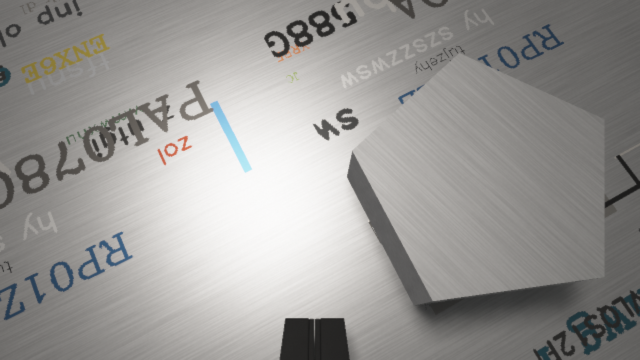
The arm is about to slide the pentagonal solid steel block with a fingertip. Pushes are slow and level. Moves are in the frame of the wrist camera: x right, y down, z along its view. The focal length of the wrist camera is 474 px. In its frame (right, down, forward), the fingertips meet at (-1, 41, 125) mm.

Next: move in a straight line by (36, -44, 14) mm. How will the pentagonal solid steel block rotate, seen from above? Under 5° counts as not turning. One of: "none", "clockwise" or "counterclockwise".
clockwise

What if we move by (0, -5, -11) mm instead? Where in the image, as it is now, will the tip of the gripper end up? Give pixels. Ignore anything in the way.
(315, 329)

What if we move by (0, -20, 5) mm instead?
(314, 257)
